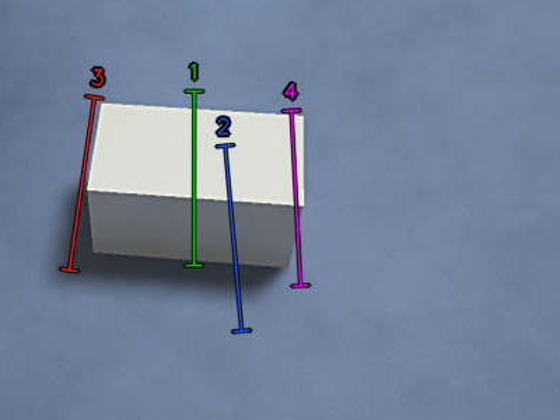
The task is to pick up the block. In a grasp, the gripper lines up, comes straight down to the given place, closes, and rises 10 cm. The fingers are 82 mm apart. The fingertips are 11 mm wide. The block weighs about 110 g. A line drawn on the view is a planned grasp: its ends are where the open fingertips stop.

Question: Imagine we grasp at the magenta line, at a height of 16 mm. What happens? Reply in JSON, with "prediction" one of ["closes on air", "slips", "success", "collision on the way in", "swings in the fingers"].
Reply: {"prediction": "success"}
